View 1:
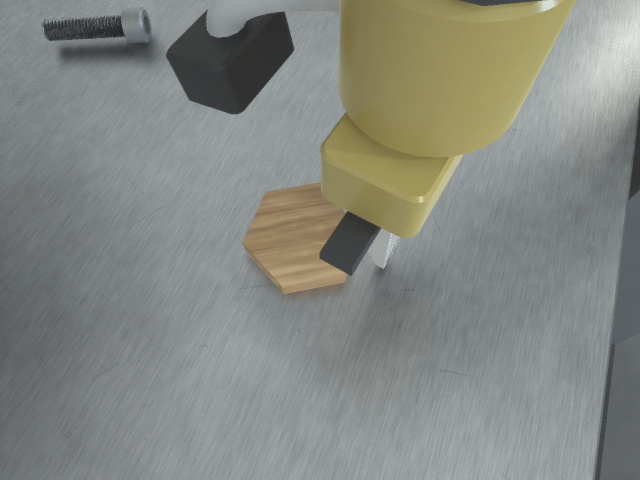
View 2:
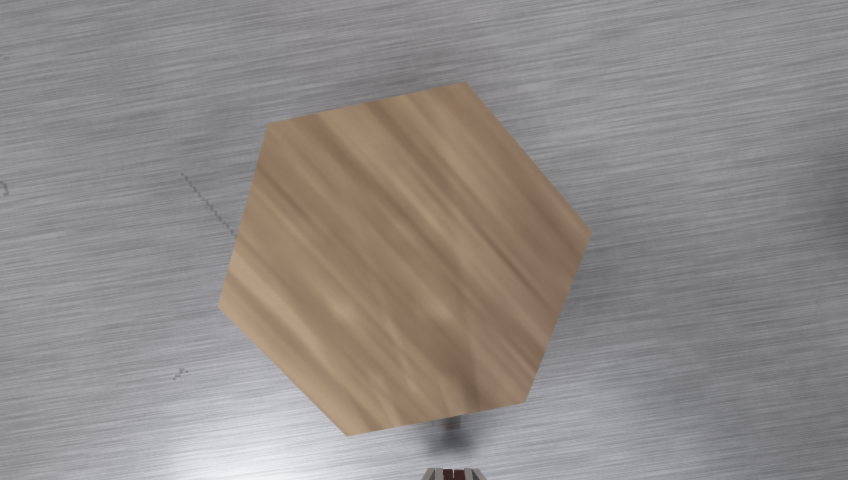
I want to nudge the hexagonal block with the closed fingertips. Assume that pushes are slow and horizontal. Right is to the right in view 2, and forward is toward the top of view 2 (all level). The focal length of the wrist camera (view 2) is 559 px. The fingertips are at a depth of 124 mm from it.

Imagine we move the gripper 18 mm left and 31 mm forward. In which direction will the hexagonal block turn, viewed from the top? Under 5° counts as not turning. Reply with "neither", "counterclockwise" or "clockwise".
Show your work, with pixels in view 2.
The push goes from (453, 478) to (370, 347).
In view 2, it goes mostly up.
The center of mass is at (403, 262).
The push's line passes left of the center of mass.
Pushing up, left of the center of mass, turns it clockwise.
Answer: clockwise
